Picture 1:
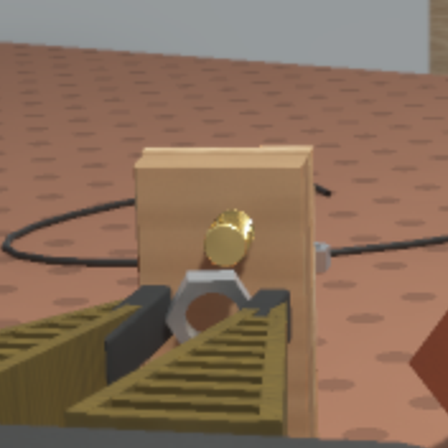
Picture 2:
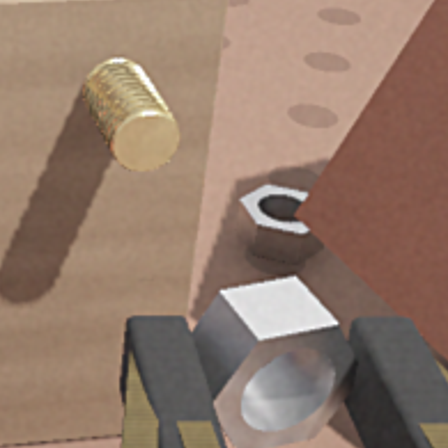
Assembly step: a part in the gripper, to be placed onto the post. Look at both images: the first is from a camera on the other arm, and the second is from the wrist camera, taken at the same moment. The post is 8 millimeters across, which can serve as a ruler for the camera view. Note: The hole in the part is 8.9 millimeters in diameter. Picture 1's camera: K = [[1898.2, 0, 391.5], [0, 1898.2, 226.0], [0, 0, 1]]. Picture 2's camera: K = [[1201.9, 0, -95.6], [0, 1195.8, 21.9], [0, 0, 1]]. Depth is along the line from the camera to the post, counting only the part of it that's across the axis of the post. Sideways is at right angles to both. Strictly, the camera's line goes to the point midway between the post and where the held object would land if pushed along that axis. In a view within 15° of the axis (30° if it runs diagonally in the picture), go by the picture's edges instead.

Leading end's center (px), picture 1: (211, 308)
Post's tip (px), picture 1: (224, 246)
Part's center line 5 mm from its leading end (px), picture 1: (212, 316)
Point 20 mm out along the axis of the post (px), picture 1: (209, 273)
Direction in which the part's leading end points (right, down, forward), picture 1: [-0.11, -0.22, 0.97]
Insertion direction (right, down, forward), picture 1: [0.04, -0.21, 0.98]
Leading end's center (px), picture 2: (246, 338)
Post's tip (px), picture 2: (146, 143)
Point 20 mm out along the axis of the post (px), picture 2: (210, 253)
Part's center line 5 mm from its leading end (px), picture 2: (276, 376)
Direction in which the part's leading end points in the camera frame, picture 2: [-0.27, -0.42, 0.87]
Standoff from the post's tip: 0.0274 m
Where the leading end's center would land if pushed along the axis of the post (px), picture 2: (153, 174)
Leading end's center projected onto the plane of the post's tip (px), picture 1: (232, 268)

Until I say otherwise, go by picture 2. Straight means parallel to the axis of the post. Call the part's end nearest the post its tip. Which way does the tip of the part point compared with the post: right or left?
Left

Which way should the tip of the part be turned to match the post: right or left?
Right

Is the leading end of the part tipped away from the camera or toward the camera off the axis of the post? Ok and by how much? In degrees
Toward, 5°

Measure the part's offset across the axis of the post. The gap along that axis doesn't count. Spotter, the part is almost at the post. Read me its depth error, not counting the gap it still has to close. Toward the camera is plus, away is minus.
-4.2 mm

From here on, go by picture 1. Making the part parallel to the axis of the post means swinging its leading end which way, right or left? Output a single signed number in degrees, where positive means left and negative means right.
-8

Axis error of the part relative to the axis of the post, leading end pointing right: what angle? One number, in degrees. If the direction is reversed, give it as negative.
-8
